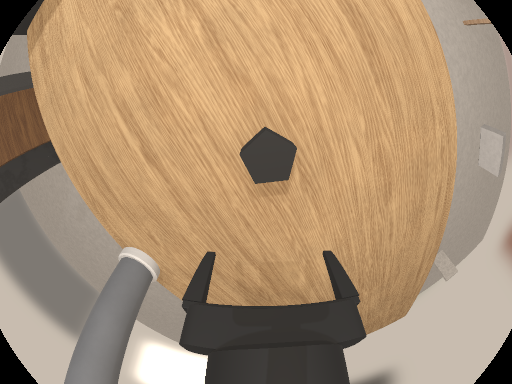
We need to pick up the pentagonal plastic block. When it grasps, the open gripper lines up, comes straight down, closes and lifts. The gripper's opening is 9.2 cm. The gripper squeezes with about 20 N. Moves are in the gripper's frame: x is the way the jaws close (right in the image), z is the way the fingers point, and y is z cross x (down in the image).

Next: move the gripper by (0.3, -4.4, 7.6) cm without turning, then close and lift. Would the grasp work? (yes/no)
yes

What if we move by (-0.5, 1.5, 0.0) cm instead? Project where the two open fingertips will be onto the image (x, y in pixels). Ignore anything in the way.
(212, 263) and (313, 263)

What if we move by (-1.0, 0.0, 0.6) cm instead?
(205, 247) and (309, 247)

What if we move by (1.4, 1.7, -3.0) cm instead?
(229, 295) and (341, 289)

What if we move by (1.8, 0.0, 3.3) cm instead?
(239, 229) and (330, 228)

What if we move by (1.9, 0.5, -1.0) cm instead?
(236, 266) and (343, 261)

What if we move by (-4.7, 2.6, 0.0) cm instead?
(174, 267) and (267, 273)

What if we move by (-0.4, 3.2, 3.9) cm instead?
(222, 247) and (304, 247)
